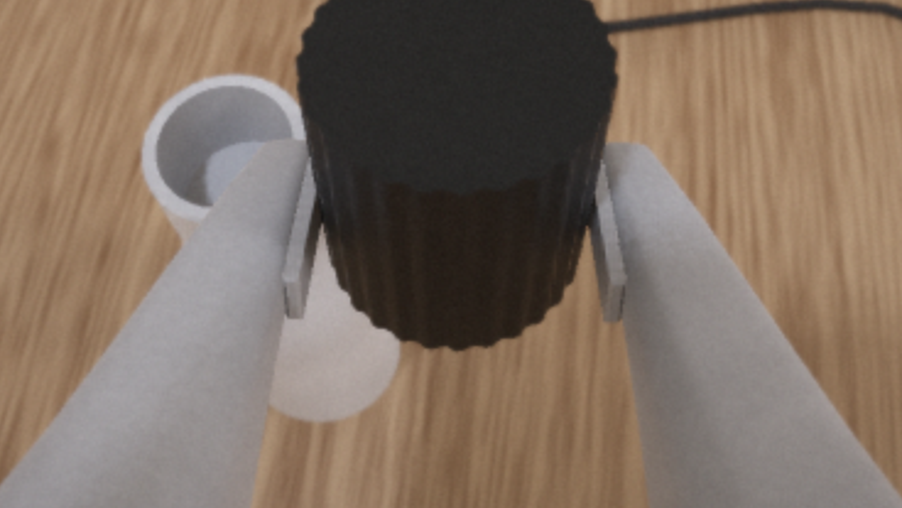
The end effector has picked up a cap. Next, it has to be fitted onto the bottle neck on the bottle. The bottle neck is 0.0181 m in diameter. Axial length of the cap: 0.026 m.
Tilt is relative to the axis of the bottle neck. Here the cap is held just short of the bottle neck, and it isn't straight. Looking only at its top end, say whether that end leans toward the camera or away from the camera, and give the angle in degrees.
Away from the camera, 5°

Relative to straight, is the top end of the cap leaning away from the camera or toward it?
It leans 5 degrees away from the camera.

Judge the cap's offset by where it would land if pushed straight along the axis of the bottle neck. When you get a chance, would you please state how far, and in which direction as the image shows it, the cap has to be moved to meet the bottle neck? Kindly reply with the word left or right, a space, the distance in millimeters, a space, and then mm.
left 19 mm

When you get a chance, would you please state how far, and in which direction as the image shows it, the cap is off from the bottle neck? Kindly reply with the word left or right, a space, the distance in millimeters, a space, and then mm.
right 19 mm

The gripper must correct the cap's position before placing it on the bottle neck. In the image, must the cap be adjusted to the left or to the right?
To the left

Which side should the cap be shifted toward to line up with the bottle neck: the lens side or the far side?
the far side

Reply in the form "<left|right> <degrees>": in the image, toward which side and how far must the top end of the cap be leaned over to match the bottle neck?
left 4

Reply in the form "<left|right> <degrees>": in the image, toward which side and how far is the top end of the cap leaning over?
right 4

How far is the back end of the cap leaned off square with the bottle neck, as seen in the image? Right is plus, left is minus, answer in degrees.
4°
